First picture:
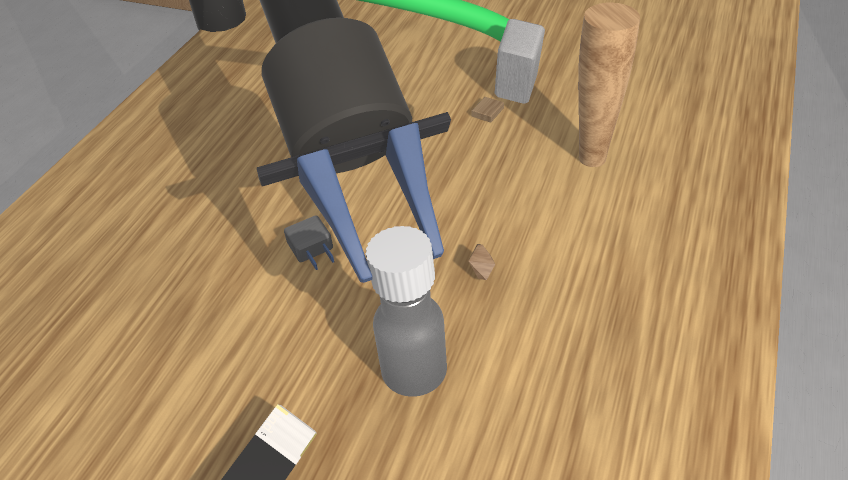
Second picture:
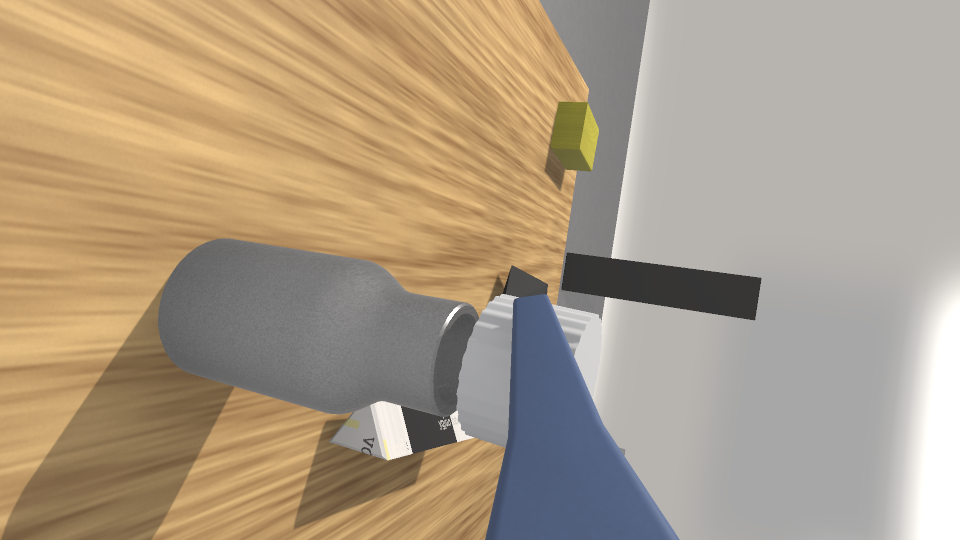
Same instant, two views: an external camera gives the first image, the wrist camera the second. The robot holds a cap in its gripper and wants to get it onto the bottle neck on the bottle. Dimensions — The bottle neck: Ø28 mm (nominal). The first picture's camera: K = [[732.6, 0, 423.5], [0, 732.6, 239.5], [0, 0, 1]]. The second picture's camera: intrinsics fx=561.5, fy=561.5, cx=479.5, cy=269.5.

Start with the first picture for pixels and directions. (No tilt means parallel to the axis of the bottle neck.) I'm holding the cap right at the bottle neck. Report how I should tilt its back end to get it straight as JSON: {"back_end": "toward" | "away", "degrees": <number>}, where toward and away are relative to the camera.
{"back_end": "toward", "degrees": 1.9}
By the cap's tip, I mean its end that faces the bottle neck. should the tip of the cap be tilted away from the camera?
yes
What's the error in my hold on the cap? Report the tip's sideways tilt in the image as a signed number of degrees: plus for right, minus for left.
1.8°
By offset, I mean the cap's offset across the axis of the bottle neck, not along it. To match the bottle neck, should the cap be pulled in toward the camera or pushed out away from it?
Pushed out
